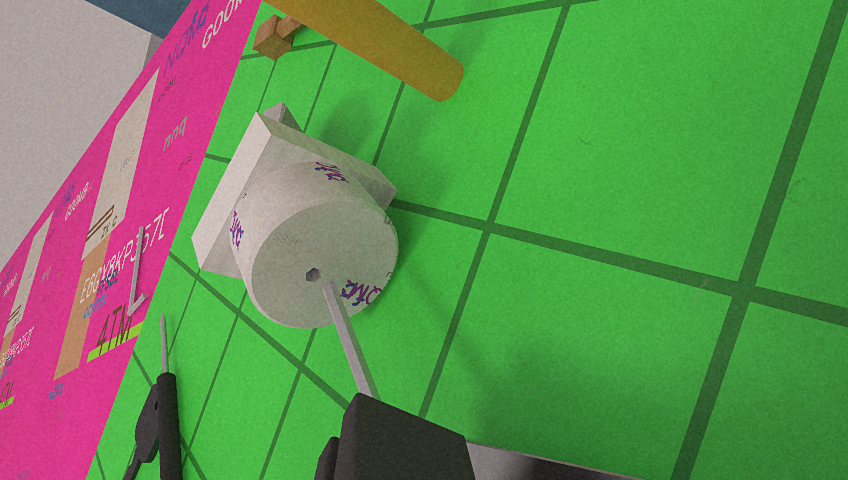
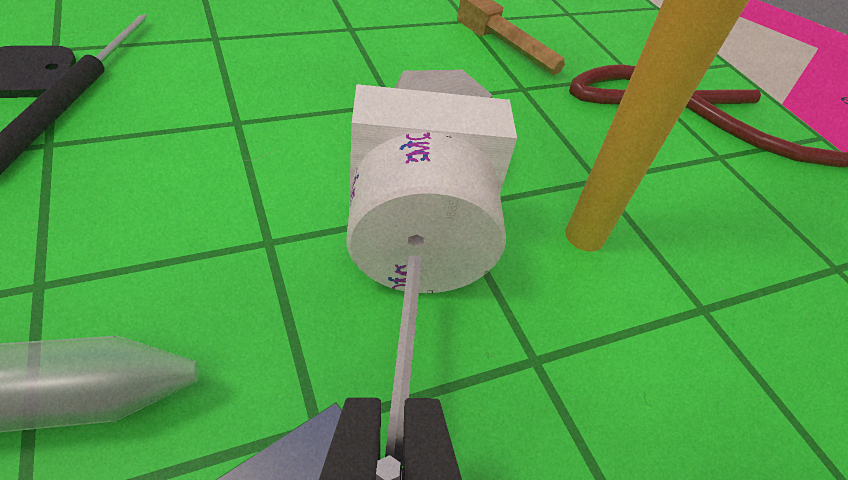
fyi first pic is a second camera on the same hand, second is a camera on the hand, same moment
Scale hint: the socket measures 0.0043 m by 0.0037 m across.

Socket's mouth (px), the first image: [313, 275]
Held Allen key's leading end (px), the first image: [328, 285]
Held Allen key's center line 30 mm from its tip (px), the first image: [364, 381]
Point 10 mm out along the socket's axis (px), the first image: [327, 300]
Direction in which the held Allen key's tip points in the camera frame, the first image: [-0.36, -0.56, 0.75]
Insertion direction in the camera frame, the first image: [-0.45, -0.51, 0.73]
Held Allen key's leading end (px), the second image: [415, 259]
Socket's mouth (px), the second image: [415, 240]
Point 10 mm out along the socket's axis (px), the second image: [416, 274]
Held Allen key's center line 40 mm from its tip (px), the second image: [398, 419]
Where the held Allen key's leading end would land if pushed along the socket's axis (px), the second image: [415, 248]
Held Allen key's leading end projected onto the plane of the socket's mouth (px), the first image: [324, 277]
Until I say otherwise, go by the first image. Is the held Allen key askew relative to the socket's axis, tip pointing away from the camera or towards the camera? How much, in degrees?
0 degrees
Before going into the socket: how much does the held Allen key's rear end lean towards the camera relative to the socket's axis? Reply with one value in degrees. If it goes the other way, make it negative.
0
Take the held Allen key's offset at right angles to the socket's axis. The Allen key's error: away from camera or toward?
Away from the camera.
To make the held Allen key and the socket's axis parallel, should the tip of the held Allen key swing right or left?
Left
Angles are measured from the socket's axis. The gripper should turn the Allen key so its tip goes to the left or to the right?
So the tip goes to the left.
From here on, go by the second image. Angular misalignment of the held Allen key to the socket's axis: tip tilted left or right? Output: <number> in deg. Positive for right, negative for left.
4
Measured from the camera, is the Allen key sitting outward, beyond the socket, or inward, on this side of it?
Outward
